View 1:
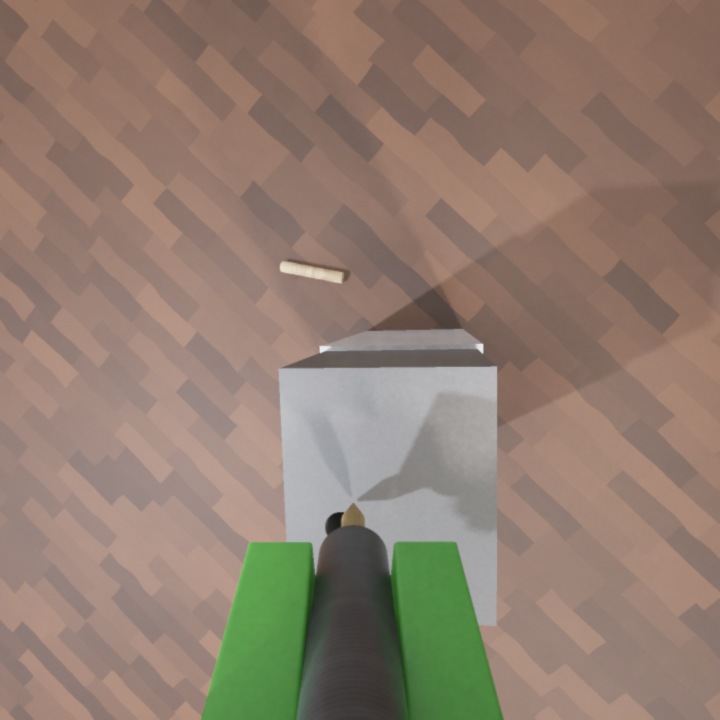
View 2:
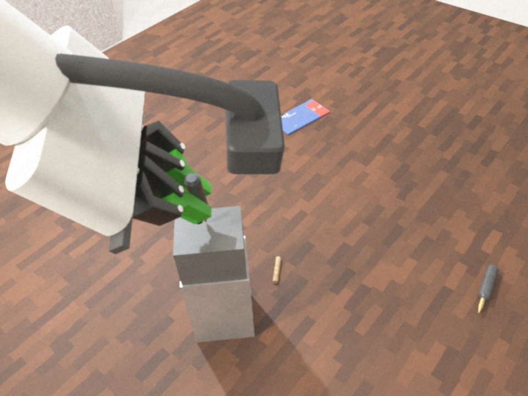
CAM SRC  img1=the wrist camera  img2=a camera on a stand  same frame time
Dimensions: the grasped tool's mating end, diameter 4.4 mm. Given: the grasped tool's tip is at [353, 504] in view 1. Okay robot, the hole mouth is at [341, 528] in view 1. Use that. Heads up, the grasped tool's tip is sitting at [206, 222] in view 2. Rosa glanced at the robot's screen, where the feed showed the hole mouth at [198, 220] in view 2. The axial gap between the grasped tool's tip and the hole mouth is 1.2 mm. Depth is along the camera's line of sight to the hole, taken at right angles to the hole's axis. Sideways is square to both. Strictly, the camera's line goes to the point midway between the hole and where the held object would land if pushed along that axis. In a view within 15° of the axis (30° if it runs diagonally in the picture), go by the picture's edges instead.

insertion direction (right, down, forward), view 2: [0.03, 0.68, 0.73]
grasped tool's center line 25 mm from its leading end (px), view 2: [200, 204]
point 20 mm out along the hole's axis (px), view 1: [317, 583]
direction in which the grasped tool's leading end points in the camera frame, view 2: [0.07, 0.54, 0.84]
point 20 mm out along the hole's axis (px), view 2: [195, 203]
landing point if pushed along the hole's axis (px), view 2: [206, 223]
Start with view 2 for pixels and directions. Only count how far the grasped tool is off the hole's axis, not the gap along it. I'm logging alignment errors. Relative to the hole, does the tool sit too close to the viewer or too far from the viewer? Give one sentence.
It sits too close to the viewer.
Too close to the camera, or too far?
Too close.
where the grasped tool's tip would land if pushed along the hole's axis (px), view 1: [354, 502]
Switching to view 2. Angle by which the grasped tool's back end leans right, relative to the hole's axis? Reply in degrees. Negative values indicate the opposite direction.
-4
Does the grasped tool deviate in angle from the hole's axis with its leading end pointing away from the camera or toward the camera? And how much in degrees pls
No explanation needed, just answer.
9° away
